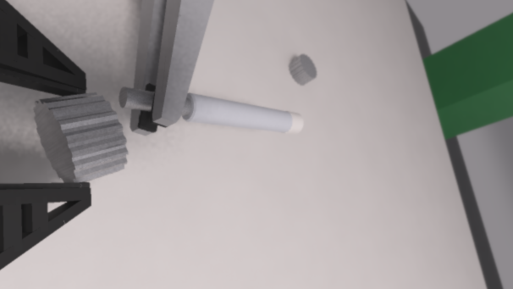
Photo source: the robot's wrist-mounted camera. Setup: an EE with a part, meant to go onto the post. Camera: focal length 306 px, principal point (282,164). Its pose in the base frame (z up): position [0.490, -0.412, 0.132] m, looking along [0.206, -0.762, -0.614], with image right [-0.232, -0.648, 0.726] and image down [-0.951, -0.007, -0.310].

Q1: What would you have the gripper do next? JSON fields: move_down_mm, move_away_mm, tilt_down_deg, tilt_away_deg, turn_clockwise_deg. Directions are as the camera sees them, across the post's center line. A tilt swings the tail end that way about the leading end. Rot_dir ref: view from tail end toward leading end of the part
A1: {"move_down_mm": -11.0, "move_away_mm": 1.8, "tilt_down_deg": -17, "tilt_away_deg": 5, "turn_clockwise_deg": 0}
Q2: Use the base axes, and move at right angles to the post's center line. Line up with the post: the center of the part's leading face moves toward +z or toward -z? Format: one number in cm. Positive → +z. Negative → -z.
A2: +0.3
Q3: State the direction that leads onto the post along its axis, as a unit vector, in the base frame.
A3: [0.00, -1.00, 0.03]
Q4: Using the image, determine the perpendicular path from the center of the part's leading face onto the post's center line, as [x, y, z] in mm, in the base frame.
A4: [10.7, 0.1, 3.3]
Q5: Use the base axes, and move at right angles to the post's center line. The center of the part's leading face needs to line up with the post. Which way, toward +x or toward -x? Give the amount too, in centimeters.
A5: +x, 1.1 cm
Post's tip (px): (123,97)
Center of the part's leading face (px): (106,133)
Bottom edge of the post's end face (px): (122,107)
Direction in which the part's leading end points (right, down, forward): [0.61, -0.31, 0.73]
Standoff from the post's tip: 0.5 cm
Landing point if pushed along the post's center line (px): (123,134)
